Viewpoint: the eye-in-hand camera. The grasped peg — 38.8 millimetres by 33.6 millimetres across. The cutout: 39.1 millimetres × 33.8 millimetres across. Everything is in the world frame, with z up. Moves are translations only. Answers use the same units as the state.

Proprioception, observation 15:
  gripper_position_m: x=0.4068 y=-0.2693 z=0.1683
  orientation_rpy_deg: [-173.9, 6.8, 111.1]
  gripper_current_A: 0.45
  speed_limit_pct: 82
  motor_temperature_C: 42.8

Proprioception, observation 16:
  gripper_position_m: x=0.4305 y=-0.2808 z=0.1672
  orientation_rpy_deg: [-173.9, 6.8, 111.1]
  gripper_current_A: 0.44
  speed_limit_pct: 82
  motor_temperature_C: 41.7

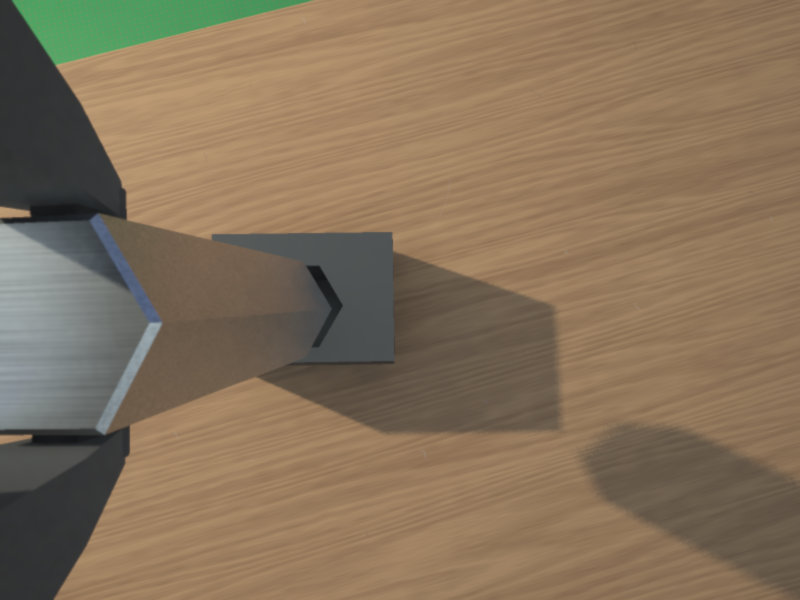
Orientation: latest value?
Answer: [-173.9, 6.8, 111.1]

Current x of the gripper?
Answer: 0.4305

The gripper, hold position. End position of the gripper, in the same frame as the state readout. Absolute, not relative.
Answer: x=0.4305 y=-0.2808 z=0.1672

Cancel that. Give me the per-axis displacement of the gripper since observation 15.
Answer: x=0.0237 y=-0.0115 z=-0.0011
